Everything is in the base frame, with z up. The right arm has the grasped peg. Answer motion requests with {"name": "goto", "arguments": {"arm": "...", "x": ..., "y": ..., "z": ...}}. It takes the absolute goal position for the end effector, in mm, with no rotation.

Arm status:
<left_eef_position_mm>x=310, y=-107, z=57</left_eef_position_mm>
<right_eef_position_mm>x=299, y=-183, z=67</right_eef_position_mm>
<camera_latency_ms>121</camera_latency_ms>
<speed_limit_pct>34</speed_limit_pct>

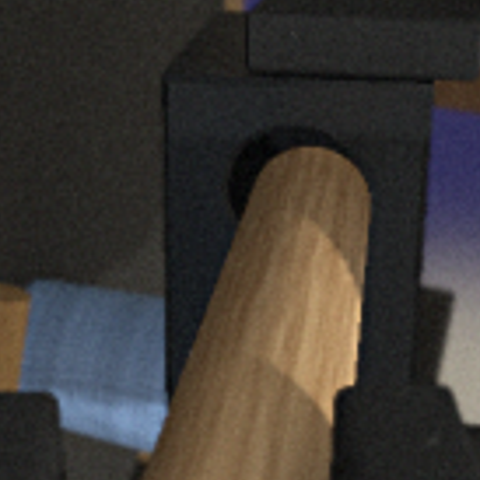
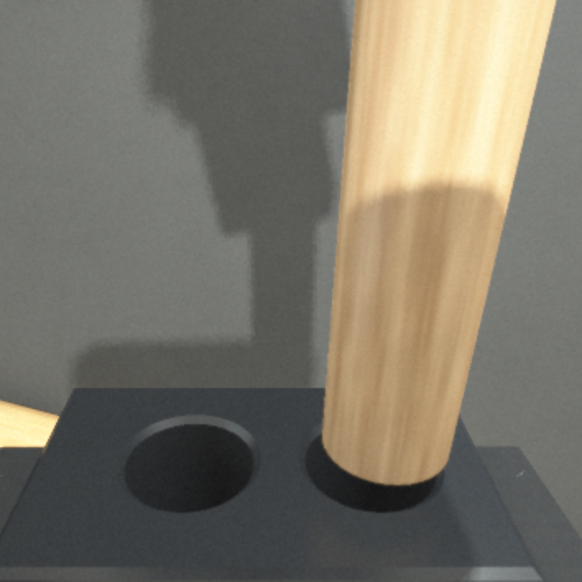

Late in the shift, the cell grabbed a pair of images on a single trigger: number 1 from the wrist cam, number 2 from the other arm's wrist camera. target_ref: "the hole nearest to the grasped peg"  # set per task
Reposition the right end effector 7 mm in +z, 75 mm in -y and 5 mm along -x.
{"name": "goto", "arguments": {"arm": "right", "x": 294, "y": -258, "z": 74}}
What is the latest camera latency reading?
121 ms
